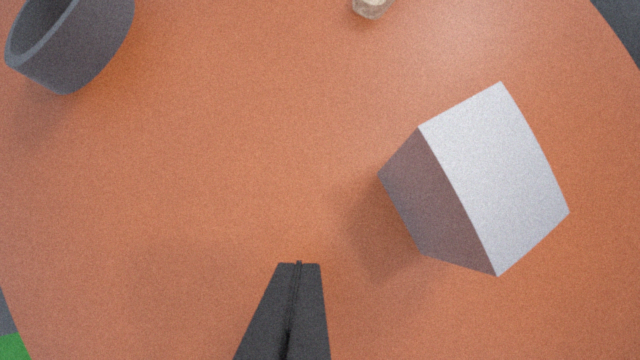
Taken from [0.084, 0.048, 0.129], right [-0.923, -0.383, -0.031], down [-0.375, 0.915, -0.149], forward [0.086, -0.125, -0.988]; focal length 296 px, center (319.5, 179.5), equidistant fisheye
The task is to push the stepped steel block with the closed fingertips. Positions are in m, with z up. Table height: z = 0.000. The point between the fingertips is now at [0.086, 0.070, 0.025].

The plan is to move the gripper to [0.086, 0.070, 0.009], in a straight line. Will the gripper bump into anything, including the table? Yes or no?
No
